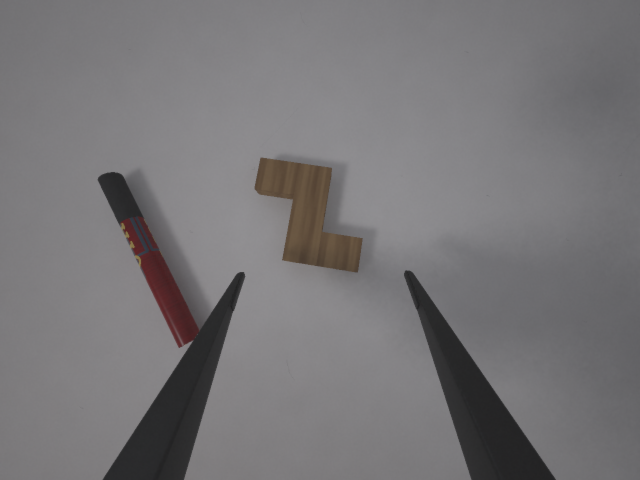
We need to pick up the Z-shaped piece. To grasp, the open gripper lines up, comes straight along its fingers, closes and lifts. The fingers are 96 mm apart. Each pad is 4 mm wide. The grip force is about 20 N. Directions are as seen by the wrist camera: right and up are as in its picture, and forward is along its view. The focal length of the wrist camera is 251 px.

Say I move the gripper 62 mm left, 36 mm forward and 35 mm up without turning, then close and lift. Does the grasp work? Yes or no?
No

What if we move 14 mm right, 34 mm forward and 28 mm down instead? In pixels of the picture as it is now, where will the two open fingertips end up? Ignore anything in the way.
(278, 305) and (408, 304)

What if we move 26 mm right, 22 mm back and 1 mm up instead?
(282, 277) and (469, 276)

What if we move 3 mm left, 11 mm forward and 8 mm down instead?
(245, 284) and (394, 283)
